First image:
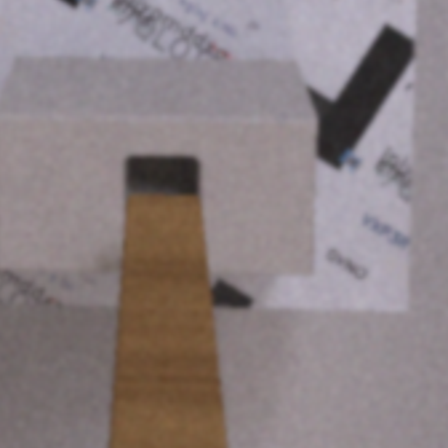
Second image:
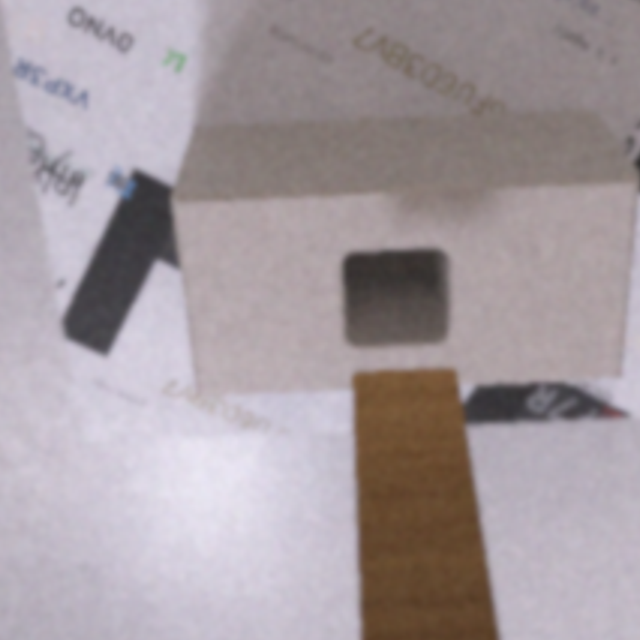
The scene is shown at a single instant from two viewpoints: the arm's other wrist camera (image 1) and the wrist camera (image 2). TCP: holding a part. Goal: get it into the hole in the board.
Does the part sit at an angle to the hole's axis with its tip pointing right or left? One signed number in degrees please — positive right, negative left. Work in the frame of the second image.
+1
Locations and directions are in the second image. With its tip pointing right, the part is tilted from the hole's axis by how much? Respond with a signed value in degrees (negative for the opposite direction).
+1
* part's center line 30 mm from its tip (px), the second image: [422, 596]
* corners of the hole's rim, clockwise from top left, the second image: [341, 252], [449, 248], [448, 342], [346, 347]
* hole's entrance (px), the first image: [162, 193]
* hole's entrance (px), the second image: [396, 298]
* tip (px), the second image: [405, 410]
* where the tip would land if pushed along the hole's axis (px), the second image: [395, 328]
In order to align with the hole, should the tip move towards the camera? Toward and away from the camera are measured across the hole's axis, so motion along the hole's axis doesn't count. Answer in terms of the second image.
yes
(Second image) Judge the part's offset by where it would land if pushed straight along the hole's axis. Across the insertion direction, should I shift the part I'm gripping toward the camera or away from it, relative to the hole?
I should shift it toward the camera.
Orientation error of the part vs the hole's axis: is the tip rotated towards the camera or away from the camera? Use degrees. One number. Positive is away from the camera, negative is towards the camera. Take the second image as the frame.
-6
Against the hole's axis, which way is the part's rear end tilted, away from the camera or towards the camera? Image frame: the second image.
away
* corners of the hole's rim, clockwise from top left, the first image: [124, 155], [200, 157], [199, 230], [123, 229]
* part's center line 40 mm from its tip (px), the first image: [165, 377]
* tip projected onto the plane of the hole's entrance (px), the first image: [163, 169]
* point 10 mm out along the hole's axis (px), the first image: [161, 222]
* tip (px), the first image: [163, 233]
